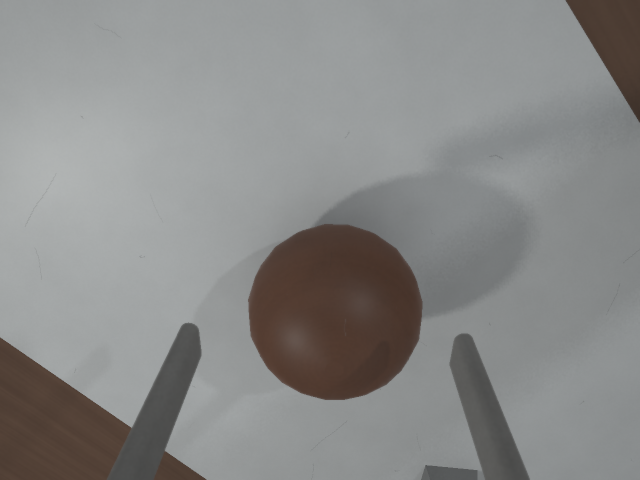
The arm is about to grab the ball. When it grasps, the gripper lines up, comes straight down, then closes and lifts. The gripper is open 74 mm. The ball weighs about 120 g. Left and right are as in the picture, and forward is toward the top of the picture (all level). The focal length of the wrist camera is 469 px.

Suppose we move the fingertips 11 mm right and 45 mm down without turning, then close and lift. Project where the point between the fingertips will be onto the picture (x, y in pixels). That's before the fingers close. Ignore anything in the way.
(356, 267)

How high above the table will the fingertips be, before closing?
44 mm

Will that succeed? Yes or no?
No

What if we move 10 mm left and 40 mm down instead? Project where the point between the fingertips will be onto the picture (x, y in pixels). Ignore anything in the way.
(302, 273)

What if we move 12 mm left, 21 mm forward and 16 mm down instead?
(287, 254)
